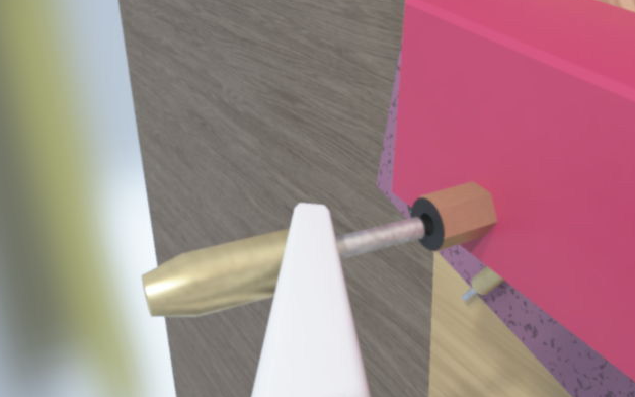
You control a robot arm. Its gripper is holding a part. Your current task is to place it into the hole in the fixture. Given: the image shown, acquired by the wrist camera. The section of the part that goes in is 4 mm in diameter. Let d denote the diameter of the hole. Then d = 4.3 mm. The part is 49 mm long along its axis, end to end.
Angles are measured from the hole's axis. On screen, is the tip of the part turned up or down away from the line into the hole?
down

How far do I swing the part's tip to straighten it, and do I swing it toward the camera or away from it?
7°, away from the camera

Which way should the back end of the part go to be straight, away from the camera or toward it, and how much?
Toward the camera, 7 degrees.
